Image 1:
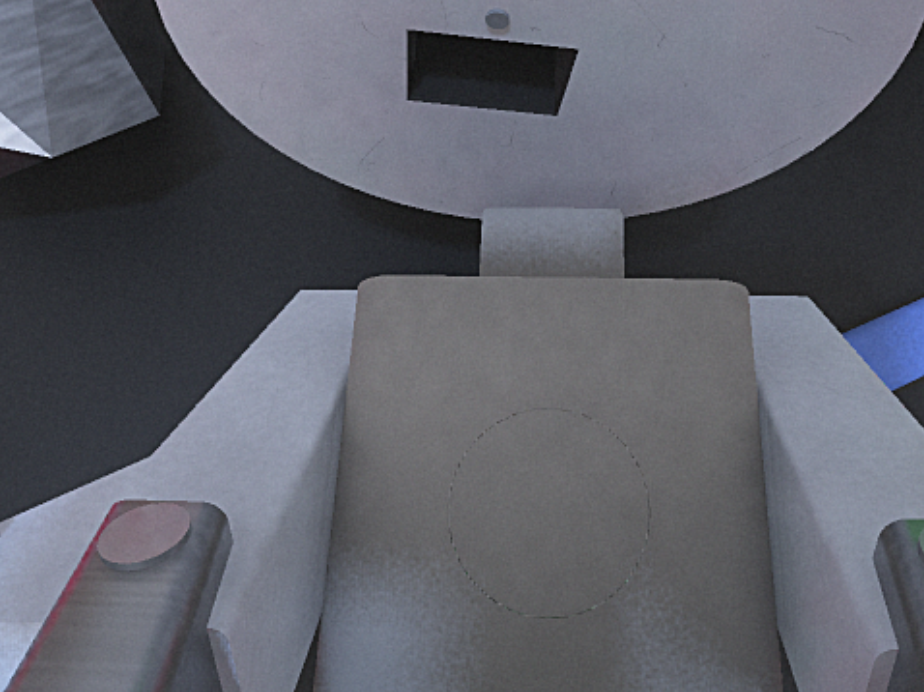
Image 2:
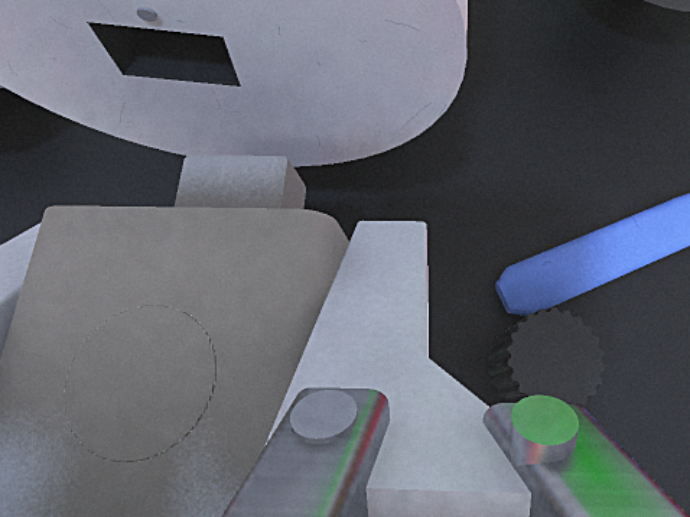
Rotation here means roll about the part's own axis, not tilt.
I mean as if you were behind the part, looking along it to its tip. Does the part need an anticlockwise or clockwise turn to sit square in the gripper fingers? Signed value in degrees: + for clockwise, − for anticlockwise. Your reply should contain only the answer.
0.0
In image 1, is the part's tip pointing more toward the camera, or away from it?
away
